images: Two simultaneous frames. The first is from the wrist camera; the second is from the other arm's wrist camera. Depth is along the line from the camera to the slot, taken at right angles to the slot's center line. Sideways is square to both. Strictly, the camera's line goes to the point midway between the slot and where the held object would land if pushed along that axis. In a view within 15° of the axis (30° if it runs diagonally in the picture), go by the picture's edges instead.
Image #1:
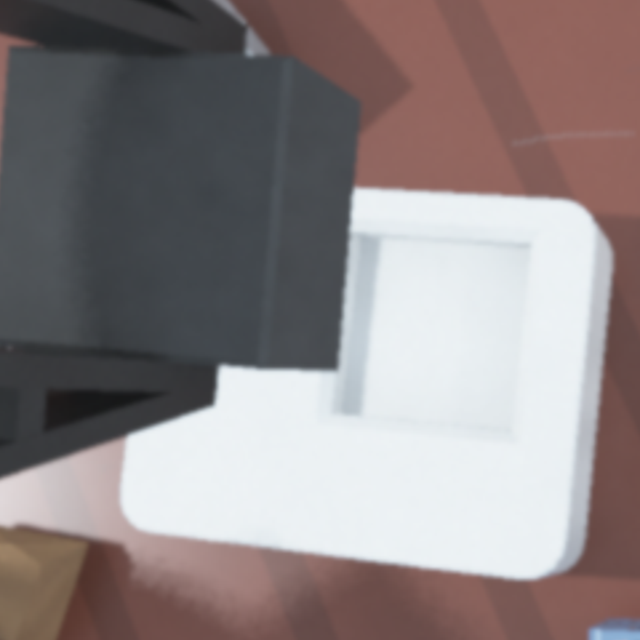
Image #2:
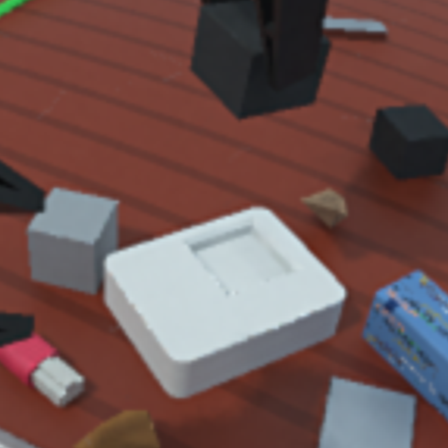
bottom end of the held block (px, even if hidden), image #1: (225, 228)
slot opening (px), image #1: (427, 328)
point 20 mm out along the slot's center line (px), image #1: (395, 311)
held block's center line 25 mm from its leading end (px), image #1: (137, 204)
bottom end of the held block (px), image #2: (251, 88)
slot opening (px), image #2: (241, 253)
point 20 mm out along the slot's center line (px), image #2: (247, 215)
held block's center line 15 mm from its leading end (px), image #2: (259, 51)
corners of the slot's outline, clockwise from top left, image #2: (188, 241), (252, 220), (295, 266), (229, 290)
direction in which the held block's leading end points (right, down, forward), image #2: [-0.09, 0.60, 0.79]
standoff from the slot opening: 77.0 mm
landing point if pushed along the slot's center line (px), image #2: (229, 254)
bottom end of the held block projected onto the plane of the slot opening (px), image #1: (399, 316)
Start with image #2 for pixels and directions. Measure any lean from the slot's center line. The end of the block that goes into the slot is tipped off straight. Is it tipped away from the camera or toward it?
away
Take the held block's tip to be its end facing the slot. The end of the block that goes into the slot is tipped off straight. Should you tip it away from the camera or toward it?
toward
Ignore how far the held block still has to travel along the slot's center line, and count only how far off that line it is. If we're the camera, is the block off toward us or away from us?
toward us
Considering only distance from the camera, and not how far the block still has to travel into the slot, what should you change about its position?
Move it farther from the camera
